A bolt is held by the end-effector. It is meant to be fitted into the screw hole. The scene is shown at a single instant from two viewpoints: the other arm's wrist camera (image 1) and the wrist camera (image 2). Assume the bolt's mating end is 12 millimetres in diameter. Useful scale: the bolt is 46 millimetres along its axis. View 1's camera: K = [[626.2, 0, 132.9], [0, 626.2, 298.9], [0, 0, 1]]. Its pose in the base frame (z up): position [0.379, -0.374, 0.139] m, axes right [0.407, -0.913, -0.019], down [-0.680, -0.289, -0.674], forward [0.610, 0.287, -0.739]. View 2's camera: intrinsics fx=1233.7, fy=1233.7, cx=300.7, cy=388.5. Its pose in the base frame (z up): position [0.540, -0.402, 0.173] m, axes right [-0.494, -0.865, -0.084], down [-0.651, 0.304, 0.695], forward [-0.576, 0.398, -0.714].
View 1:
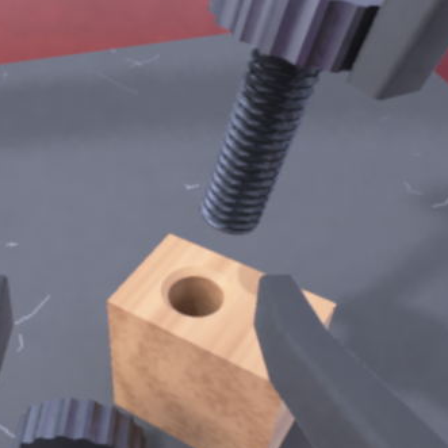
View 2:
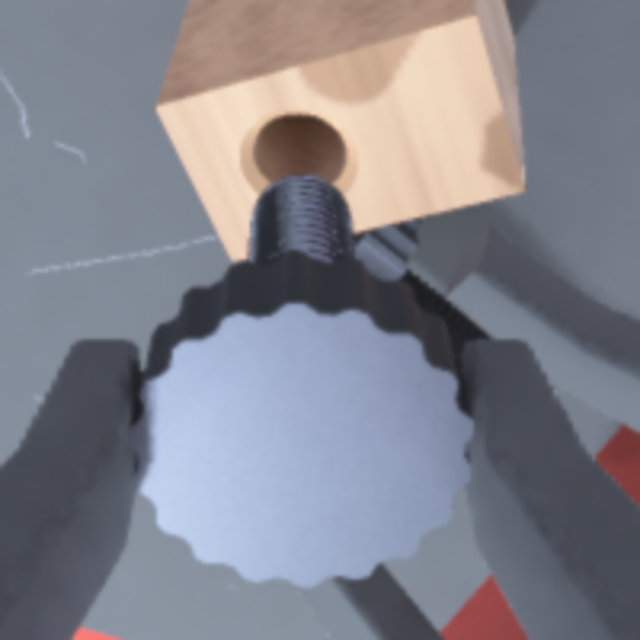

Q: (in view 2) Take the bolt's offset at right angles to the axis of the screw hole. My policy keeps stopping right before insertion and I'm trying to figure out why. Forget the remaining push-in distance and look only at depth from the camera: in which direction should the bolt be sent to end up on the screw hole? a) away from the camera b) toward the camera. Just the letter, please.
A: a
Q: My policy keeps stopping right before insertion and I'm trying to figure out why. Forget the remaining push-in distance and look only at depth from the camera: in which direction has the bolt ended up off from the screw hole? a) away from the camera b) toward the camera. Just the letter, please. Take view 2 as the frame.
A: b
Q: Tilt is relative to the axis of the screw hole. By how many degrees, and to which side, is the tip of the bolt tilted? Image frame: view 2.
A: 3° to the left
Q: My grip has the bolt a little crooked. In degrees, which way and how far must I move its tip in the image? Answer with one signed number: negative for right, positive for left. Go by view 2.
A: -3°
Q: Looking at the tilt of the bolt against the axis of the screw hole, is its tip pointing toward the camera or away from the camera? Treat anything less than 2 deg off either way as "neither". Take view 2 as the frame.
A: Away
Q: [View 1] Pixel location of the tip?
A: (228, 216)
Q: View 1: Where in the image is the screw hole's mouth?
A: (196, 291)
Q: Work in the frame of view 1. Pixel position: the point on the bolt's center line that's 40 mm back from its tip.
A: (306, 7)
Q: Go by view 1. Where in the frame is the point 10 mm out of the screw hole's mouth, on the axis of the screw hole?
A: (199, 257)
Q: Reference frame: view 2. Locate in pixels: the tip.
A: (301, 220)
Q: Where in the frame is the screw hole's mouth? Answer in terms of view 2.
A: (299, 161)
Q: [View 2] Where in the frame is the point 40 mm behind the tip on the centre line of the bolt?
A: (301, 417)
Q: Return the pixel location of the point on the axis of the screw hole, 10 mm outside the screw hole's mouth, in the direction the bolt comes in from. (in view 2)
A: (292, 207)
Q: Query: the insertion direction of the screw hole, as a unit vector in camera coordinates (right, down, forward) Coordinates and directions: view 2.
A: [0.08, -0.70, 0.71]
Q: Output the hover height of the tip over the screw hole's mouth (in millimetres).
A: 20 mm
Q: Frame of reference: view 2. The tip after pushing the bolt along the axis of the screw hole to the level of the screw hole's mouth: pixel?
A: (314, 127)
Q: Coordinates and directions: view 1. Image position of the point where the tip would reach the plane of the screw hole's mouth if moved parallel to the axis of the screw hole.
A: (220, 286)
